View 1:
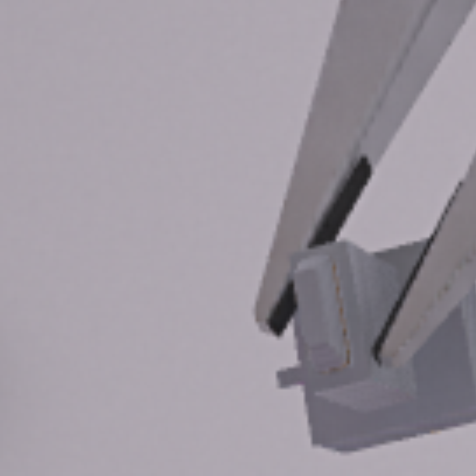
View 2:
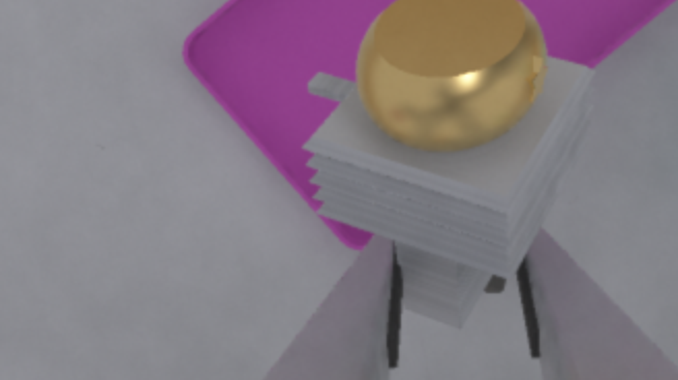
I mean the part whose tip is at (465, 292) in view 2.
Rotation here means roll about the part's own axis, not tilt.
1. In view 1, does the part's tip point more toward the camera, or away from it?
toward

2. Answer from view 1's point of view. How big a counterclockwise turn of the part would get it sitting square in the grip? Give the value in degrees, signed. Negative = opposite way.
-28

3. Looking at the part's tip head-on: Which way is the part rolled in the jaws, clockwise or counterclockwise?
counterclockwise

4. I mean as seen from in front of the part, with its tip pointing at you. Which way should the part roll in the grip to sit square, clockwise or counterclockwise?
clockwise
